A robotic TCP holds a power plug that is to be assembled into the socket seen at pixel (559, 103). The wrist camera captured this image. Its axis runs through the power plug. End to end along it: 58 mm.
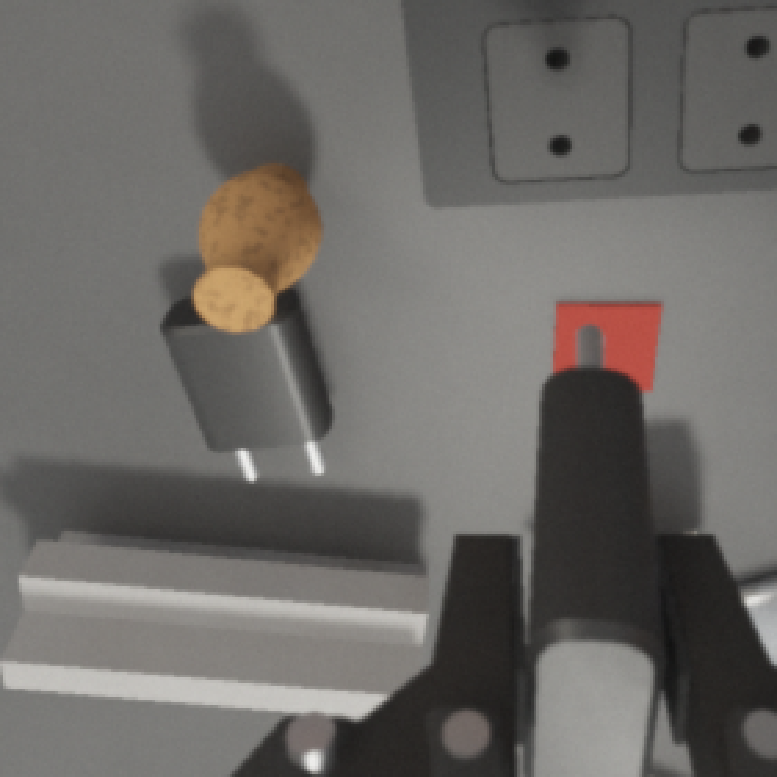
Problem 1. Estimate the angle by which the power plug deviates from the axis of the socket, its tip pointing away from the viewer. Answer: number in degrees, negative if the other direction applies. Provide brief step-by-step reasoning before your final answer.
If it were straight, the power plug would be seen about 43° from end-on
It's seen about 41° from end-on
Its back end leans 43 - 41 = 2° toward the viewer, so its tip points away from the viewer
Answer: 2
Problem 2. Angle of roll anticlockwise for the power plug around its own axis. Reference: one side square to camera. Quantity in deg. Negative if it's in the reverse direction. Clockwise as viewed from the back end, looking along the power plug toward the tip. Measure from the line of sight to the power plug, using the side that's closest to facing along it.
-3
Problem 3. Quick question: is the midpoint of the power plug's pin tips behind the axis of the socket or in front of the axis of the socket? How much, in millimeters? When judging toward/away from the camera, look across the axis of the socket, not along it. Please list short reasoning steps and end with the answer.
Tip at (586, 377), socket at (559, 103)
Gap along the axis ≈ 46.4 mm
Pushed straight in, it lands at (567, 224)
Its miss has a component of 121.0 px away from the viewer
Scale that way ≈ 4.23 px/mm
Offset = 121.0 / 4.23 = 28.6 mm
Answer: 28.6 mm behind
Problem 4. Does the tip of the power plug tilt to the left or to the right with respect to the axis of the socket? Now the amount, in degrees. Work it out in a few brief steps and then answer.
Tip at (586, 377)
50 mm back along its center line: (589, 662)
If it were straight, that would be at (624, 669)
The difference has a component of 33.8 px to the left
At about 8.38 px/mm, that's 33.8 / 8.38 = 4.0 mm
Its back end leans asin(4.0 / 50) = 5° that way, so its tip points to the right
Answer: 5° right
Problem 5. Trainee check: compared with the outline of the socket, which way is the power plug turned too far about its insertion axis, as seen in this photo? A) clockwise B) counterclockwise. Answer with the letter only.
A
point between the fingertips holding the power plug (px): (583, 566)
